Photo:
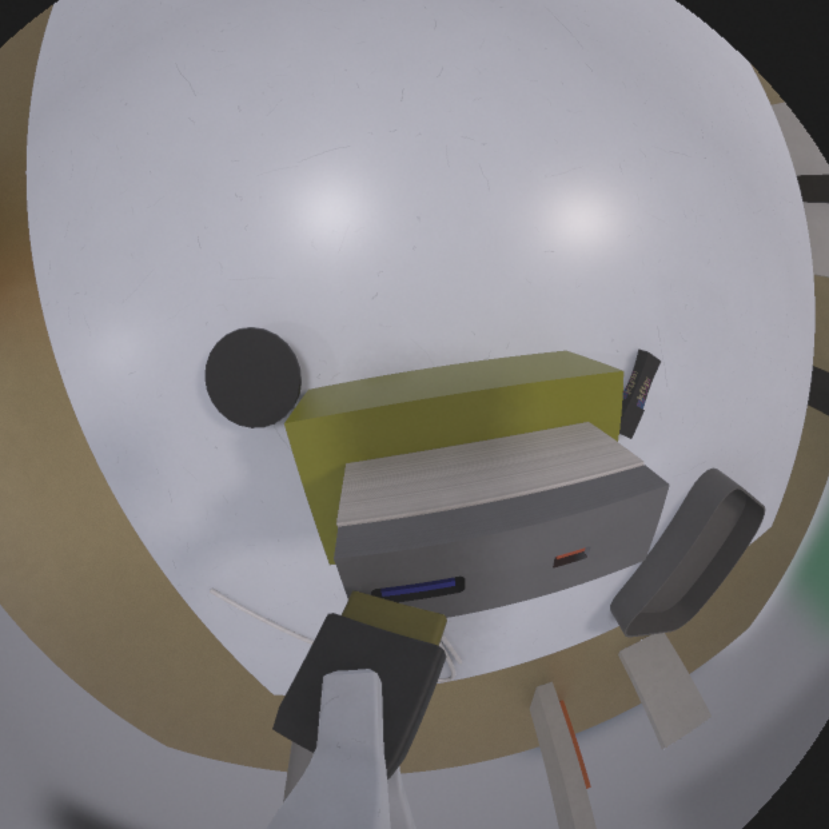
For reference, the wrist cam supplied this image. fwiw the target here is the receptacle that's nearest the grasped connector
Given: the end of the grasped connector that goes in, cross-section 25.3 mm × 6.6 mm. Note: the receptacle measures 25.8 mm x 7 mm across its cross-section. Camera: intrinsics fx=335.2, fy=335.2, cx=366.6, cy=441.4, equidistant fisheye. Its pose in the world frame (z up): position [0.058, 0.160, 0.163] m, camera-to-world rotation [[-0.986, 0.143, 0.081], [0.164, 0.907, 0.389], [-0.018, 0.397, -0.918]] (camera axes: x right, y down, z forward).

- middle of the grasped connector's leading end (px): (398,606)
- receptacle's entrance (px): (418,591)
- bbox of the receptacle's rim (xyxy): [370, 577, 465, 604]
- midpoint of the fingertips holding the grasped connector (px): (364,692)
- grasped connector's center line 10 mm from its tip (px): (383,642)
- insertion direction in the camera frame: [0.02, -0.40, 0.92]
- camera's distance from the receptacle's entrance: 9.4 cm
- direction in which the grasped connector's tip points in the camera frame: [0.39, -0.68, 0.63]
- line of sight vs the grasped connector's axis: 74.6°
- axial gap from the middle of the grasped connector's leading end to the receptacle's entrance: 6.9 mm
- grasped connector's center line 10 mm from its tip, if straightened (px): (400,638)
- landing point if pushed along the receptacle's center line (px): (397,586)
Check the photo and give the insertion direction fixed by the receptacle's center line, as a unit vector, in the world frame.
[0.00, 0.00, -1.00]
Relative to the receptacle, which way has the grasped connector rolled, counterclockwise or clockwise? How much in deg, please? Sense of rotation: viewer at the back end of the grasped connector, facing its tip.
counterclockwise, 1.2°
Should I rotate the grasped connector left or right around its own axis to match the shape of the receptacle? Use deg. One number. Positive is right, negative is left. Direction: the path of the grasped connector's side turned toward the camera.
1.2
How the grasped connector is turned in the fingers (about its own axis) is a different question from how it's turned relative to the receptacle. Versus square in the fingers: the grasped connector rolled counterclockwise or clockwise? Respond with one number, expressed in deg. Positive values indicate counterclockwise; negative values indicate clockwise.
-4.1
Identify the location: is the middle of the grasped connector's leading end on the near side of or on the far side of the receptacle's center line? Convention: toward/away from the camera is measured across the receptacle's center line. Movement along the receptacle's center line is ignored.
near side
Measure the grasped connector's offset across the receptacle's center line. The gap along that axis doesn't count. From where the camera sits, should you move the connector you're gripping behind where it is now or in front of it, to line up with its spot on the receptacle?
Behind
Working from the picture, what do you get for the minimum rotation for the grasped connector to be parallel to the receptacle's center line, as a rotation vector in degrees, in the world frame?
[19, -26, 0]
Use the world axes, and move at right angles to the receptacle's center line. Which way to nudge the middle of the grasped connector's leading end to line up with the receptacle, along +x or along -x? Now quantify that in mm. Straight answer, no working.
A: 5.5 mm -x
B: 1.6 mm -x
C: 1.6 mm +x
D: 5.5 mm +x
A
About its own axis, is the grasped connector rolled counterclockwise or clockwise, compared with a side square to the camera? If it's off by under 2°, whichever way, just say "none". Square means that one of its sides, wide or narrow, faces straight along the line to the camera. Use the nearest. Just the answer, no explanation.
counterclockwise
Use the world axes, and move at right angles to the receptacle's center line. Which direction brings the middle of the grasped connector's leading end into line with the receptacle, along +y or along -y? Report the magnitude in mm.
+y, 3.2 mm
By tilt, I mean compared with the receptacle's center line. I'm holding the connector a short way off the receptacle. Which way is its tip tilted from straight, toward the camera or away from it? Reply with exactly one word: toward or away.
toward
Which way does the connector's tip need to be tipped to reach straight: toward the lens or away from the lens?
Away from the lens, by 20.5°.
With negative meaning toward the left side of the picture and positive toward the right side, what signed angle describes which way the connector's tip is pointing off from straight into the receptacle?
+25.0°
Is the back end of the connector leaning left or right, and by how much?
Left, 25.0°
